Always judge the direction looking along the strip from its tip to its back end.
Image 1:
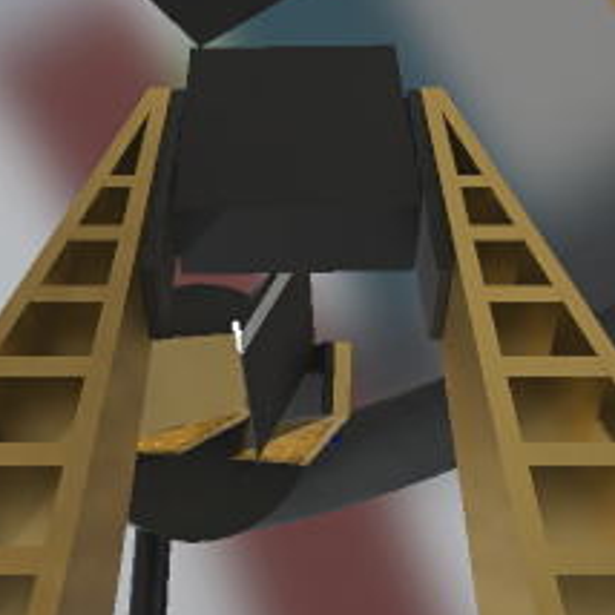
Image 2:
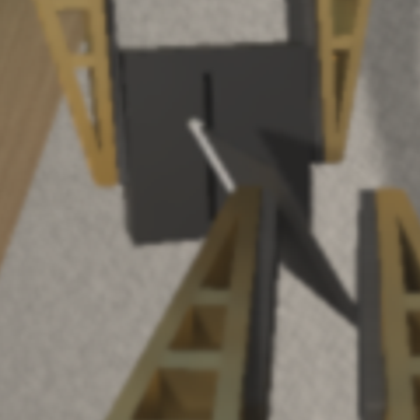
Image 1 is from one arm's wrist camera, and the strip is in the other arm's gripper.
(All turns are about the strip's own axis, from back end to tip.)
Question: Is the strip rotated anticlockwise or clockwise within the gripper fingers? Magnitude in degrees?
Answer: Clockwise, 31.2 degrees
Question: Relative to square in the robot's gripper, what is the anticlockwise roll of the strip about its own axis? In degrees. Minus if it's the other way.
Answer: -31.2
